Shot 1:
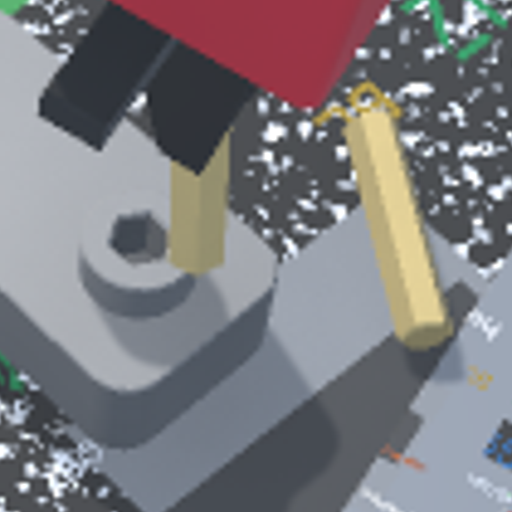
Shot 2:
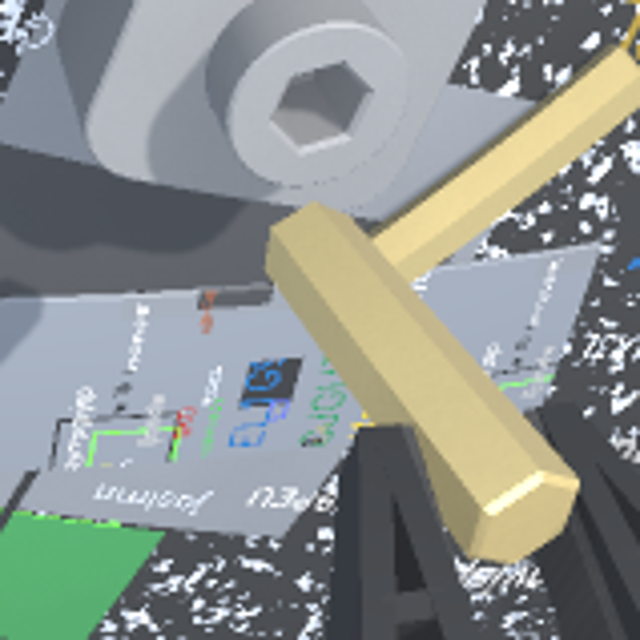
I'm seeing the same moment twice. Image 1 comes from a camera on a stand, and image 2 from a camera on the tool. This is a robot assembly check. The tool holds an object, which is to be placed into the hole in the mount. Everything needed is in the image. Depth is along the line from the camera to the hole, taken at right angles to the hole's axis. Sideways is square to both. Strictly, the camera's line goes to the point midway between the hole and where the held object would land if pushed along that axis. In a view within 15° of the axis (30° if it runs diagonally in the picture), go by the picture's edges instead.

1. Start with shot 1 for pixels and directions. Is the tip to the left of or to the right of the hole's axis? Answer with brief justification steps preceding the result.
Tip at [196, 254], hole at [141, 238]
Gap along the axis ≈ 7.6 mm
Pushed straight in, it lands at [192, 278]
Its miss has a component of 56.1 px to the right
Scale that way ≈ 6.16 px/mm
Offset = 56.1 / 6.16 = 9.1 mm
=> Right
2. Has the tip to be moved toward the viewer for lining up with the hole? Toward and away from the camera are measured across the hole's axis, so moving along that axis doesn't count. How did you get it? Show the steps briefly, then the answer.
Shot 1: tip at [196, 254], hole at [141, 238]
Shot 2: tip at [305, 240], hole at [321, 109]
Let g be the gap along the axis, d the offset away from shot 1's camera, and s the offset to the right in shot 1
s ≈ 9.1 mm
In shot 1 it looks -1.6 mm out along the axis: 0.53 g + 0.84 d - 0.02 s = -1.6
In shot 2 it looks -8.0 mm across the axis (right is positive): 0.98 d - 0.19 s = -8.0
Solving: g = 7.5 mm, d = -6.4 mm
=> No
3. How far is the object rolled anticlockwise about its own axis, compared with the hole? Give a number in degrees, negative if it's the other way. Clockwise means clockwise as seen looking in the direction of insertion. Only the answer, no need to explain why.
+16
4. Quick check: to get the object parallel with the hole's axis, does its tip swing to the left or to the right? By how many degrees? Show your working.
Tip at [196, 254]
10 mm back along its center line: [197, 214]
If it were straight, that would be at [201, 220]
The difference has a component of 4.8 px to the left
At about 6.45 px/mm, that's 4.8 / 6.45 = 0.7 mm
Its tail end leans asin(0.7 / 10) = 4° that way, so its tip points to the right
=> 4° left
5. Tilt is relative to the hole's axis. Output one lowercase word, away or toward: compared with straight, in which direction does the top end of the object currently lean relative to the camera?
away
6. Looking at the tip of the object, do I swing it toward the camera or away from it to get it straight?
Away
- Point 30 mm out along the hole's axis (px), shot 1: [153, 133]
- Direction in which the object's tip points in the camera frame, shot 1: [0.07, 0.58, 0.81]
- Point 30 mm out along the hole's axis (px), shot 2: [430, 291]
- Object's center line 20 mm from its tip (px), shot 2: [389, 348]
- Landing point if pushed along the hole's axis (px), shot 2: [283, 197]
